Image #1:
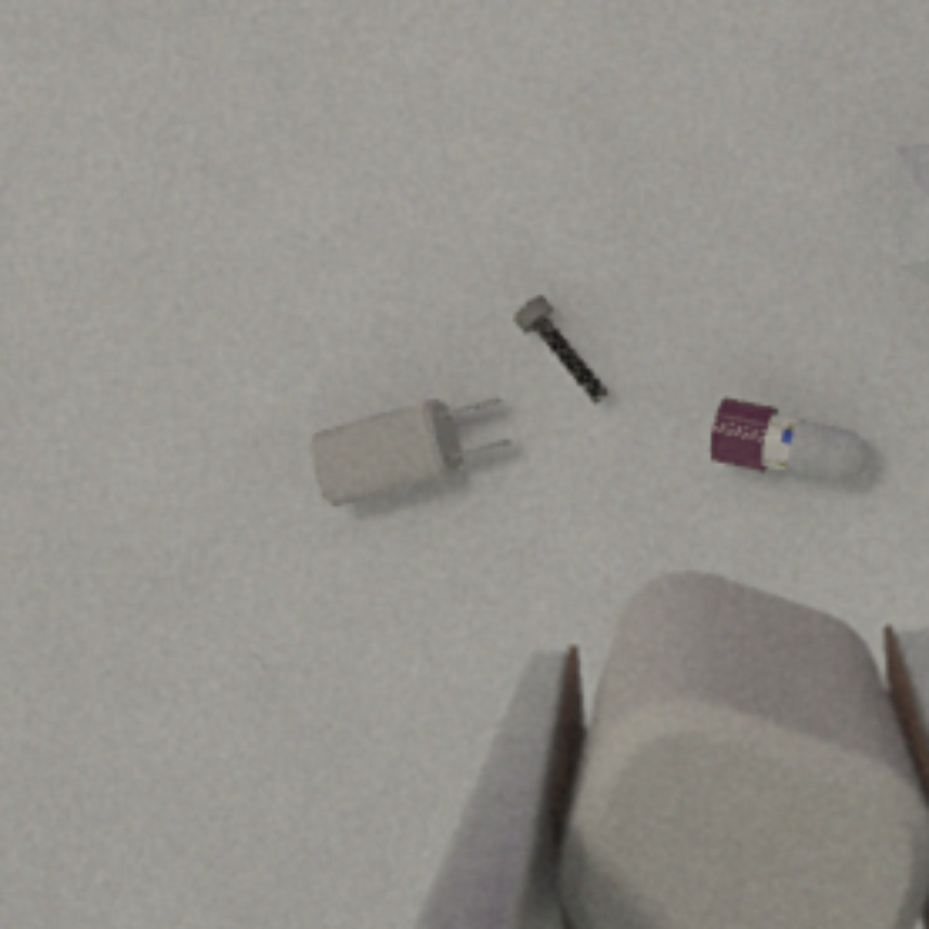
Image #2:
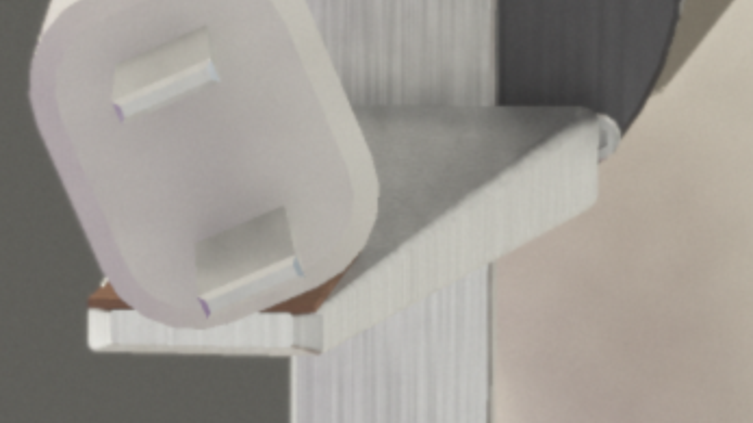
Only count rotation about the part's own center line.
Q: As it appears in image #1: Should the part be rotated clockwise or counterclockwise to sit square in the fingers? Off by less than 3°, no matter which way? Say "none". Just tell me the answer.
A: Counterclockwise
